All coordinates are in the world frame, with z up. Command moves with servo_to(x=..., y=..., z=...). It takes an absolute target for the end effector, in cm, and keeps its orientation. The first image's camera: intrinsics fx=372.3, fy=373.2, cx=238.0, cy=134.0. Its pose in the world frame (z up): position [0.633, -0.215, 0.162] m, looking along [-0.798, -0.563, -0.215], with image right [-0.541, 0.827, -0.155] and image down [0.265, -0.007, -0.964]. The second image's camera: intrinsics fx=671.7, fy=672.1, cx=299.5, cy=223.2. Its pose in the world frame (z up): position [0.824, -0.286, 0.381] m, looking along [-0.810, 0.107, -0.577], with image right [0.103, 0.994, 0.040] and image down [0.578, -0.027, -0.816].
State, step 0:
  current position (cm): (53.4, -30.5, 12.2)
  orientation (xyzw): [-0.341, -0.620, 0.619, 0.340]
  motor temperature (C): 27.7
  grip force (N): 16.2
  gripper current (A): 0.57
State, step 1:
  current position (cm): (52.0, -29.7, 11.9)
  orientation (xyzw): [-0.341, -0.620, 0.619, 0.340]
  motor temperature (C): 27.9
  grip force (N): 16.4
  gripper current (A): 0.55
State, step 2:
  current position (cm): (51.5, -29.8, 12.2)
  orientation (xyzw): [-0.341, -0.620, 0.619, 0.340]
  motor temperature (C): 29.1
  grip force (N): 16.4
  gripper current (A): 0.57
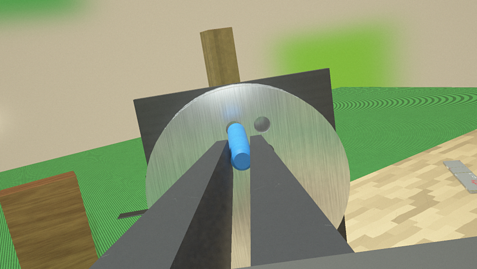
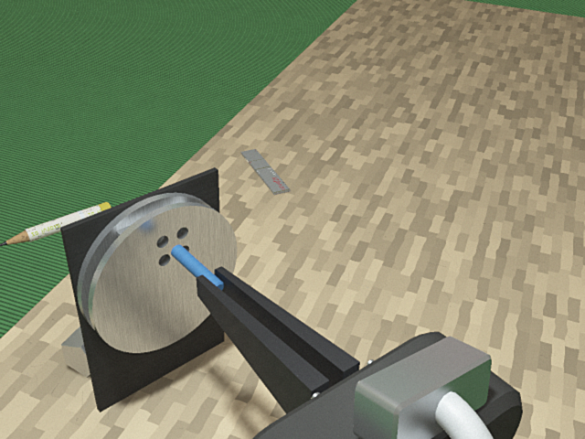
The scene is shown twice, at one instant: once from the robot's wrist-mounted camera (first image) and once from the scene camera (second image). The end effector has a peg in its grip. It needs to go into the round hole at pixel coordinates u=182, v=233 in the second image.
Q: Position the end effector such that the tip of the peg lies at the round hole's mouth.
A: servo_to(x=49.5, y=-29.5, z=12.0)
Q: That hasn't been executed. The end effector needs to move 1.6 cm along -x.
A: servo_to(x=49.9, y=-29.8, z=12.2)
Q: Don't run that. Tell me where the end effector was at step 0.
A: (53.4, -30.5, 12.2)
